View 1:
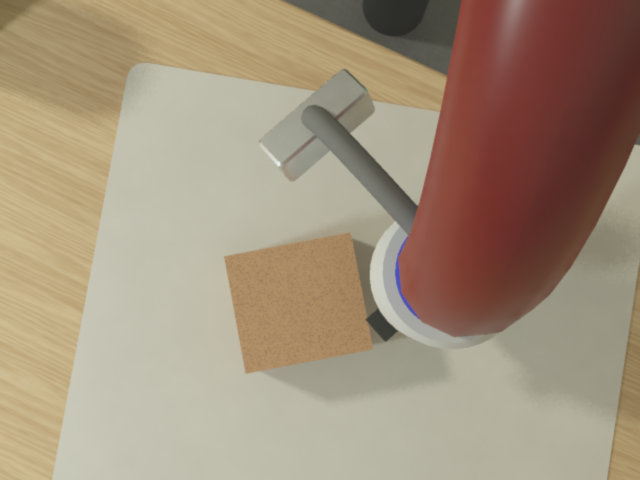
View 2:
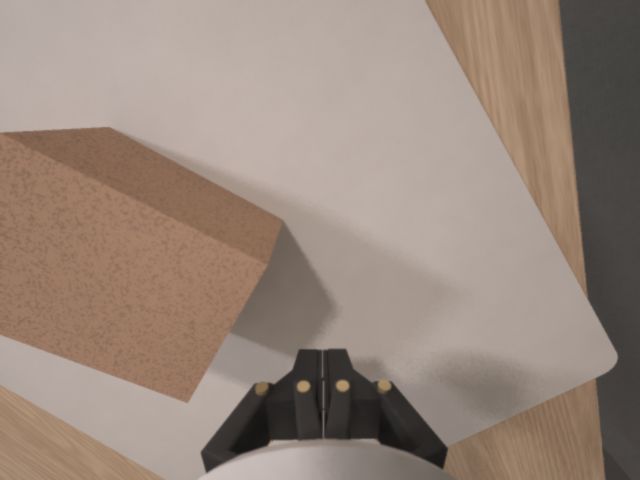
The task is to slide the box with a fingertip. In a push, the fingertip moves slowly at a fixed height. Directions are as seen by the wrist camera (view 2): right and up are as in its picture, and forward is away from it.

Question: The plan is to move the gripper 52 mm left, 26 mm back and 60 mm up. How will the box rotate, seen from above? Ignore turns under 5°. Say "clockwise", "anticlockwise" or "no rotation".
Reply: anticlockwise

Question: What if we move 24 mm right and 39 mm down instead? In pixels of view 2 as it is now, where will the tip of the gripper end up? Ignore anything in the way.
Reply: [376, 454]

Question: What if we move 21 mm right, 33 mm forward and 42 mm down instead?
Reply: [360, 416]
